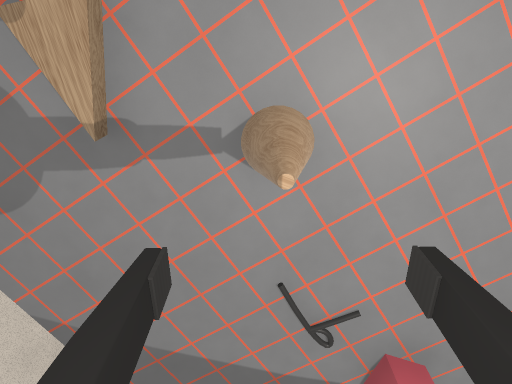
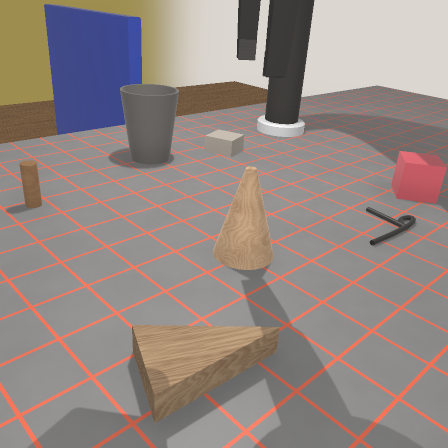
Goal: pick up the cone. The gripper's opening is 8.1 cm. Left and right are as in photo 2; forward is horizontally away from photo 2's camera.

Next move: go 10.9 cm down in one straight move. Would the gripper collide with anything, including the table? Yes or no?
No
